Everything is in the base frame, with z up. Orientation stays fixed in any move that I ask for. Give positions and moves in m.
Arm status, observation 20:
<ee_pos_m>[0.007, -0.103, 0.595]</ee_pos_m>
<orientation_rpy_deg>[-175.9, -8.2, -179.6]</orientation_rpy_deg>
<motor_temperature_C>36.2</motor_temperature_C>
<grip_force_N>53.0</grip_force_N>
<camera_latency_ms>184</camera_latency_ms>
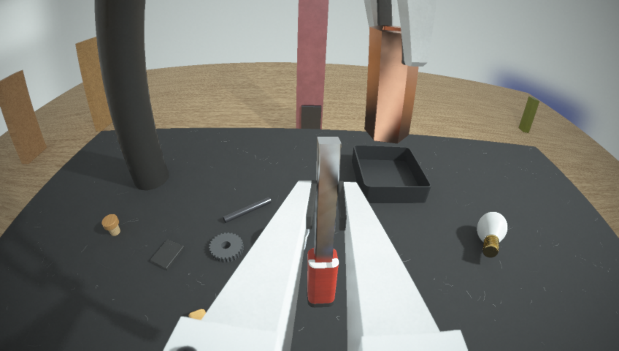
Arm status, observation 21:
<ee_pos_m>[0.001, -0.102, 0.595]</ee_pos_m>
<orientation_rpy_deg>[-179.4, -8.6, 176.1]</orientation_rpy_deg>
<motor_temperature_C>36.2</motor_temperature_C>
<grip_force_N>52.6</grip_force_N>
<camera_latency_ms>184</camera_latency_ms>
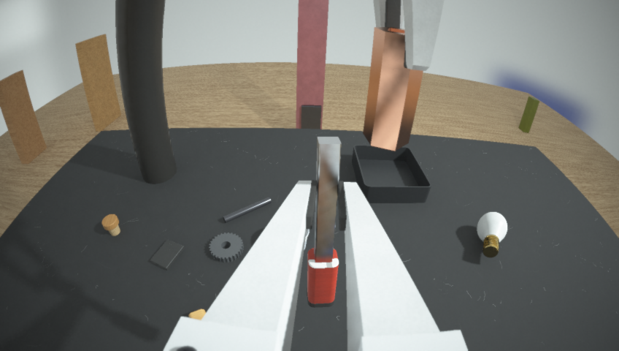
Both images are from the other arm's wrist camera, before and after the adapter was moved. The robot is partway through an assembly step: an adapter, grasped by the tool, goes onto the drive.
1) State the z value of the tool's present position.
0.595
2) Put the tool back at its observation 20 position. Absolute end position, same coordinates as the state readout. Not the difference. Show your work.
Now at [0.001, -0.102, 0.595]
Move by [0.006, -0.001, 0.000]
x: 0.001 + 0.006 = 0.007
y: -0.102 - 0.001 = -0.103
z: 0.595 + 0.000 = 0.595
=> [0.007, -0.103, 0.595]
